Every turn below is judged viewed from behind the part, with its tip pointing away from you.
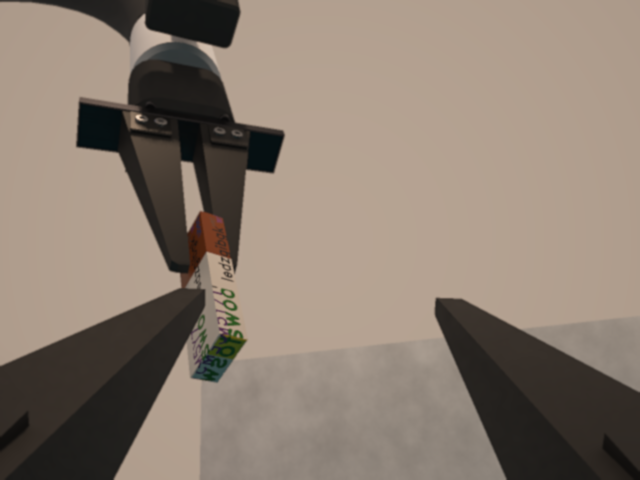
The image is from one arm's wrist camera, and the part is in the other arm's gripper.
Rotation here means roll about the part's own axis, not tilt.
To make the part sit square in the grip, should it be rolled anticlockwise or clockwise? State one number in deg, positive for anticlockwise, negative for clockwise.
-15
